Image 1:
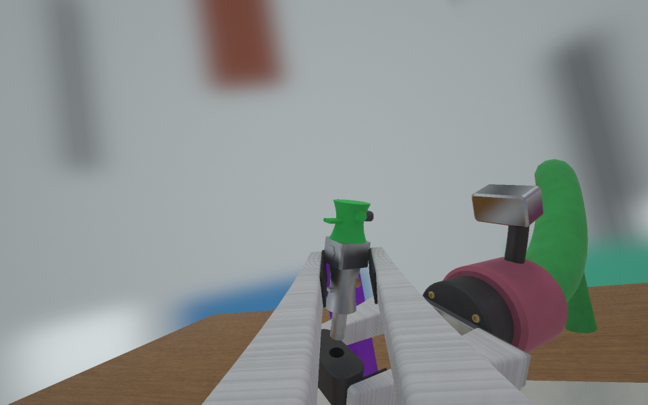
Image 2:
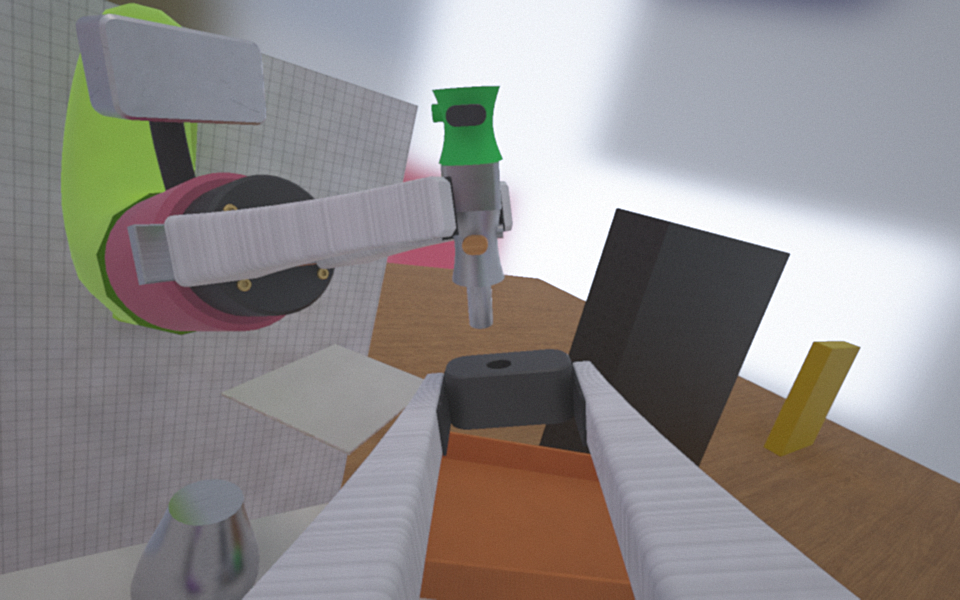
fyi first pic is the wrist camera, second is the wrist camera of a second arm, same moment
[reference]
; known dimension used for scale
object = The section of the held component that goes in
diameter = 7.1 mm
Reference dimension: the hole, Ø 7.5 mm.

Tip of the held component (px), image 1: [337, 336]
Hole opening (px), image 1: [336, 352]
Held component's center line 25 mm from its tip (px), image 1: [342, 286]
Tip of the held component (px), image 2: [481, 323]
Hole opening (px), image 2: [499, 363]
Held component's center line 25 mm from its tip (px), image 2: [476, 243]
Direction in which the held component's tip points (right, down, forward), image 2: [0.06, 0.92, 0.38]
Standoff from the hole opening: 12 mm
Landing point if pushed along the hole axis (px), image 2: [485, 362]
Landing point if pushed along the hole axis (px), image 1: [337, 359]

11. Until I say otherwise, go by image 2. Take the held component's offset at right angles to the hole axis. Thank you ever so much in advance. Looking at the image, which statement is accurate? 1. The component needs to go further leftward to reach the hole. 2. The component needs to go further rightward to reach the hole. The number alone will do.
2

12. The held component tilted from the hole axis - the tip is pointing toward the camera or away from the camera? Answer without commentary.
Away

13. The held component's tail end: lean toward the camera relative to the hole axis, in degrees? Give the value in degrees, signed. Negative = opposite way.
9

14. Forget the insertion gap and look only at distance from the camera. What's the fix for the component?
Move it toward the camera.

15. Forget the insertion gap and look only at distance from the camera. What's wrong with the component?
Too far from the camera.

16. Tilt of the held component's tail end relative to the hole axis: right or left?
Right

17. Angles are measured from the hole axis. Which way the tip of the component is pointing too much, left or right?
It points too much to the left.

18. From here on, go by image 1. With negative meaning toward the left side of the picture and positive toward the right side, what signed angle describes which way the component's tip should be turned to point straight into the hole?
+6°

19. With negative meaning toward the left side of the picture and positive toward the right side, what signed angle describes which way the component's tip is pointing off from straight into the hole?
-6°
